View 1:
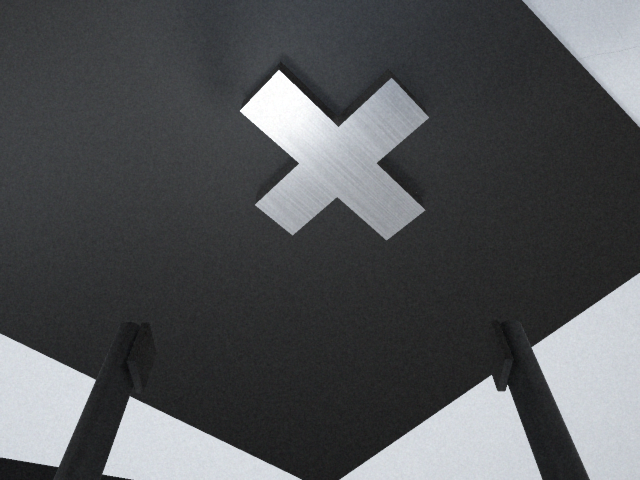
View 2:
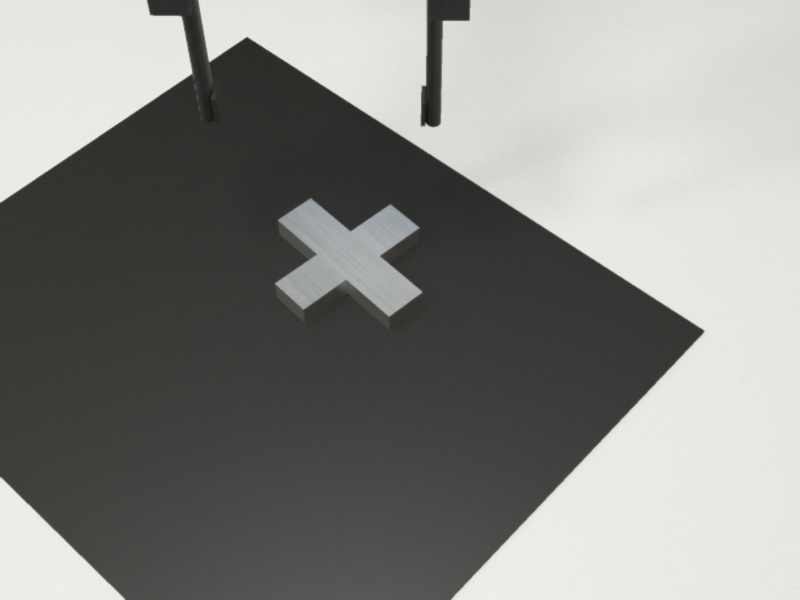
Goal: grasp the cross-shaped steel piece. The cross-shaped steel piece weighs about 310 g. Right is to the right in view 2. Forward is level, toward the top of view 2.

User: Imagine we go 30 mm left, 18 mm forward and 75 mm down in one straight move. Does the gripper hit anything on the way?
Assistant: No.
